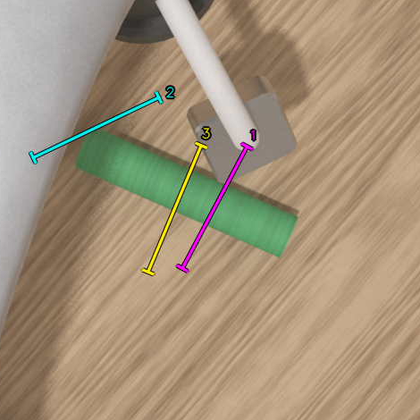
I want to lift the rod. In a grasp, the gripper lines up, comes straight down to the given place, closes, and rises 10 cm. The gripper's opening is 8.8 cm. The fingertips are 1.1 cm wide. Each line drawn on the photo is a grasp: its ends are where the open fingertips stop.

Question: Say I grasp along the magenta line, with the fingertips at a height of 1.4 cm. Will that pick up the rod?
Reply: Yes.
